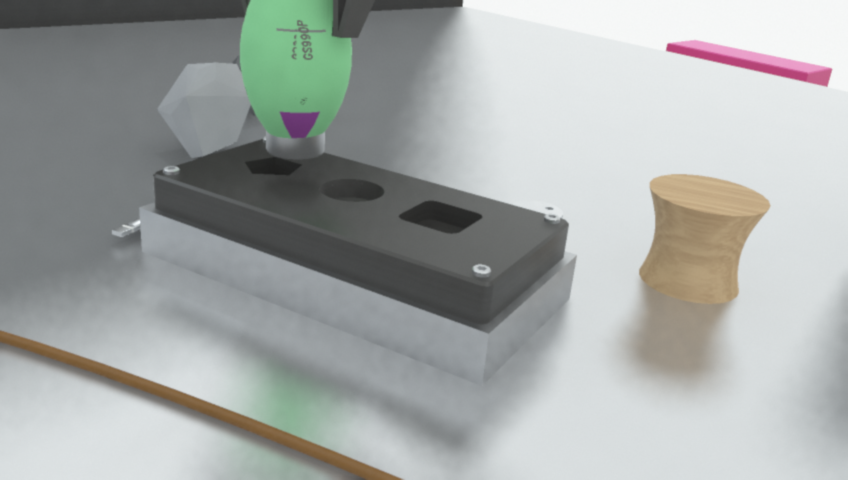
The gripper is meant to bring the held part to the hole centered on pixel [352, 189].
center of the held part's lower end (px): (295, 150)
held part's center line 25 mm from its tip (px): (296, 83)
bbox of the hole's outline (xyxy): [319, 178, 384, 201]
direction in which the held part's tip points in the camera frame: [-0.07, 0.92, 0.39]
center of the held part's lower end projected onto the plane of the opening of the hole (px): (295, 172)
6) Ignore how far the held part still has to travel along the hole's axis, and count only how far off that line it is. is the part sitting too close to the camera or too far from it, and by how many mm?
too far from the camera, 16.0 mm
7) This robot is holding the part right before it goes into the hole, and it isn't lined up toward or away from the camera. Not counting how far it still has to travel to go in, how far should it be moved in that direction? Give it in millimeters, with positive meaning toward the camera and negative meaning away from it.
+16.0 mm
